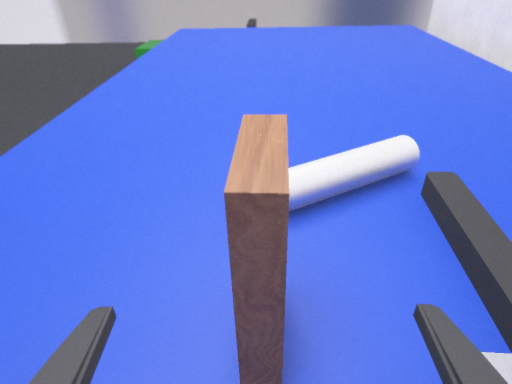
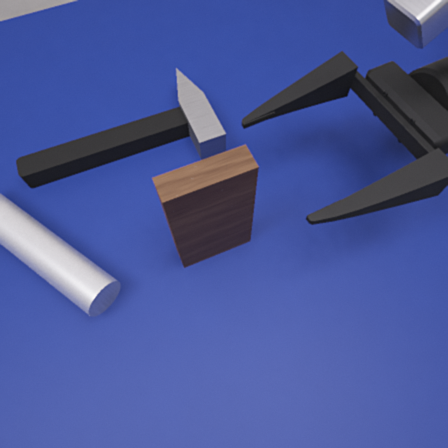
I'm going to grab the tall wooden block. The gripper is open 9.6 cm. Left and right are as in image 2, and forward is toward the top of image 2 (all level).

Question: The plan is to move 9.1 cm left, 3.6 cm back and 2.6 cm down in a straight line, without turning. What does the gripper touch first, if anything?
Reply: Nothing
